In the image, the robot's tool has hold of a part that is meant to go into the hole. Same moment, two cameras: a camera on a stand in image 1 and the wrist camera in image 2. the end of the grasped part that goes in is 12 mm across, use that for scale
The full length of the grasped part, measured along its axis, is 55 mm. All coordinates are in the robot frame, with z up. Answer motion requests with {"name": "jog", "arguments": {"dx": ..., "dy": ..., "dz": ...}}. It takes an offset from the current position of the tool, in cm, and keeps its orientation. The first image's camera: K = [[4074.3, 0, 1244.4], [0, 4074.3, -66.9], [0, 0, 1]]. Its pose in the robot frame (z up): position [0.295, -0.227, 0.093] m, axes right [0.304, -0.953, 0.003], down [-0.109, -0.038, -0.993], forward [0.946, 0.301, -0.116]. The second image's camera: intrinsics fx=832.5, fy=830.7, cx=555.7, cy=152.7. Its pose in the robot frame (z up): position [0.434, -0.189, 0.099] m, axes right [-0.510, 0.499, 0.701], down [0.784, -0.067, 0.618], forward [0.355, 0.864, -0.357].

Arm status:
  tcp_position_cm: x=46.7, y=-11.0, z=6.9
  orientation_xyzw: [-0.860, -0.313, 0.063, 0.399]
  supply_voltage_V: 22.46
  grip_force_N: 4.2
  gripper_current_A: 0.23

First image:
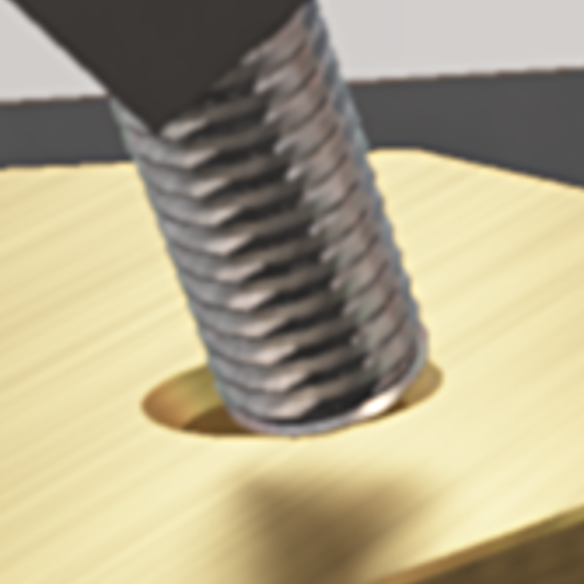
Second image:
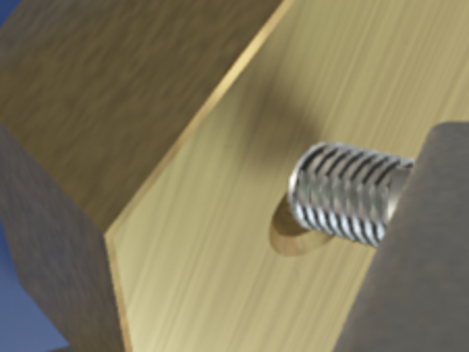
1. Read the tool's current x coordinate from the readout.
46.7 cm
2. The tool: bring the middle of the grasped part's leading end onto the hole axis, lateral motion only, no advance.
{"name": "jog", "arguments": {"dx": 0.7, "dy": 0.7, "dz": 0.1}}
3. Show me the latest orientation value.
[-0.860, -0.313, 0.063, 0.399]
